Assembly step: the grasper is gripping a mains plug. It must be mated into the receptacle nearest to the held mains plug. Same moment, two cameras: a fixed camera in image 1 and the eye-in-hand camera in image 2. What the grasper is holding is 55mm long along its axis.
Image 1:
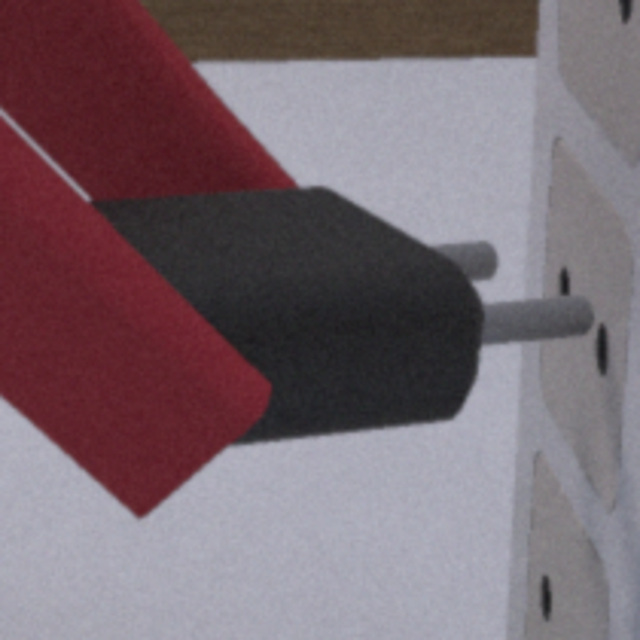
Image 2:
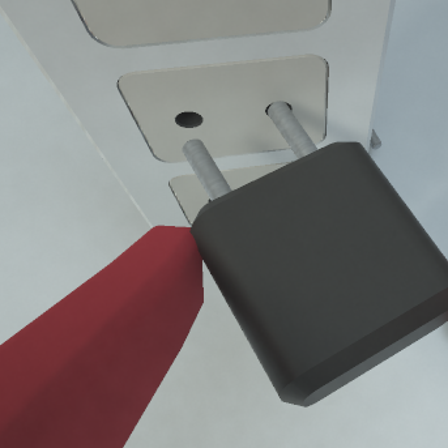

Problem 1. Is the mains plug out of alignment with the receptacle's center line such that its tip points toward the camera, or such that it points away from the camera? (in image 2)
Away
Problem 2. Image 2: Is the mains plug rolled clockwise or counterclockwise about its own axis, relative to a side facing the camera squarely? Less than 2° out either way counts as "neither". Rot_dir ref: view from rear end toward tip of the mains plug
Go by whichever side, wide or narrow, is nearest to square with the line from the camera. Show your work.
Across its tip, its midline runs from (181, 149) to (284, 103)
Square to the camera, that would run from (185, 156) to (282, 95)
So it's rolled about 12° clockwise
Final answer: Clockwise
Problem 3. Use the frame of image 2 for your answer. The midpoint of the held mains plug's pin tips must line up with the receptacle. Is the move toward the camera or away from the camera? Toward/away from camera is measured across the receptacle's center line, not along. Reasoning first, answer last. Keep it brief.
Image 2: tip at (234, 125), receptacle at (234, 114)
Image 1: tip at (536, 287), receptacle at (582, 320)
Let g be the gap along the axis, d the offset away from image 2's camera, and s the offset to the right in image 2
s ≈ -0.2 mm
In image 2 it looks 2.1 mm out along the axis: 0.81 g + 0.58 d = 2.1
In image 1 it looks -3.7 mm across the axis (down is positive): 0.92 d + 0.39 s = -3.7
Solving: g = 5.4 mm, d = -3.9 mm
Final answer: Away
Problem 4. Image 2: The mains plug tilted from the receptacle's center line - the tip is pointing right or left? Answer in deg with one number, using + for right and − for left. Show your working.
Tip at (234, 125)
50 mm back along its center line: (366, 329)
If it were straight, that would be at (265, 370)
The difference has a component of 103.3 px right
At about 5.76 px/mm, that's 103.3 / 5.76 = 17.9 mm
Its rear end leans asin(17.9 / 50) = 21° that way, so its tip points left
Final answer: -21
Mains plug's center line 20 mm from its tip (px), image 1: (379, 301)
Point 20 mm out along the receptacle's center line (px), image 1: (403, 323)
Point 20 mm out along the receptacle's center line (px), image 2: (245, 198)
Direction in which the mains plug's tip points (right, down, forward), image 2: [-0.53, -0.79, 0.32]
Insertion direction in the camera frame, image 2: [-0.18, -0.93, 0.32]
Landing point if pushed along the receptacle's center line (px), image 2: (231, 103)
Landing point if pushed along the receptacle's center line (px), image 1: (585, 286)
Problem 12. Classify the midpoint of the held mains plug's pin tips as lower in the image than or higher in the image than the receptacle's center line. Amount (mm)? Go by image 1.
3.7 mm higher
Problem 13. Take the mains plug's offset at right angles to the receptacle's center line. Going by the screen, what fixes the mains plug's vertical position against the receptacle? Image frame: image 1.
Bring it lower
